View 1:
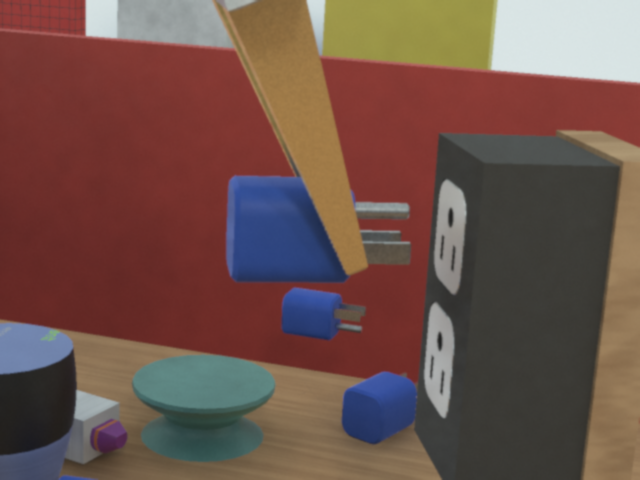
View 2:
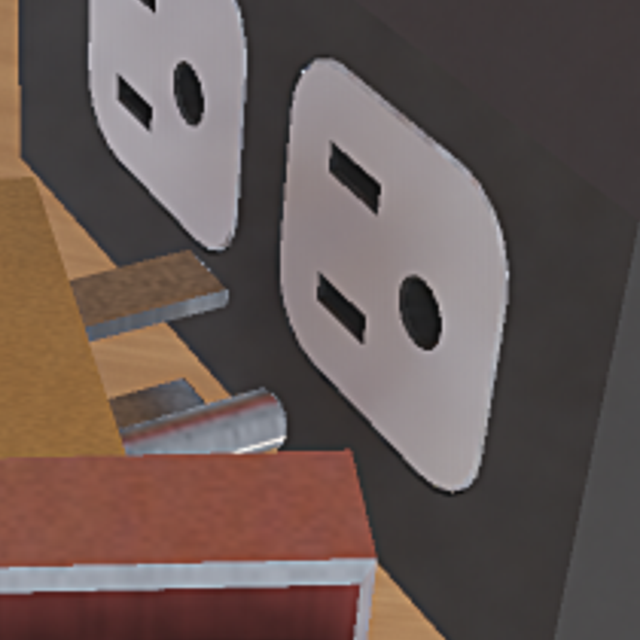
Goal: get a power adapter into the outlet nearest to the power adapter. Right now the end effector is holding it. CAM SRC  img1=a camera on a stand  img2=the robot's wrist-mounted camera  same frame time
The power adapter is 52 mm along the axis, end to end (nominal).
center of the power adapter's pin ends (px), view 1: (406, 230)
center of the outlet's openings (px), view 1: (449, 236)
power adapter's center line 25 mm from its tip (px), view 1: (323, 229)
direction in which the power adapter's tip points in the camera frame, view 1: [0.99, 0.01, 0.16]
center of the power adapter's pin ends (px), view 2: (238, 375)
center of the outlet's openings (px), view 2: (380, 275)
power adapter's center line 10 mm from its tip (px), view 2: (124, 407)
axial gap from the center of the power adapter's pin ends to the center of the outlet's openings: 0.0143 m
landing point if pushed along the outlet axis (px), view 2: (392, 332)
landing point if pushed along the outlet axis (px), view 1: (453, 231)
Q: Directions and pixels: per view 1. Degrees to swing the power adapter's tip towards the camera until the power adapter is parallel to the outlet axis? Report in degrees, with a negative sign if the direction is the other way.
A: 0.0
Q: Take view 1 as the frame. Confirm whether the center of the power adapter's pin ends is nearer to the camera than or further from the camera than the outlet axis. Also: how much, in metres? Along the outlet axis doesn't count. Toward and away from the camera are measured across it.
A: 0.0045 m nearer
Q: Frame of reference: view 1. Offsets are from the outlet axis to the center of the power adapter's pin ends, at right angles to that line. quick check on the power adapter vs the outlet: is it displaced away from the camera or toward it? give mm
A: toward the camera, 4.5 mm
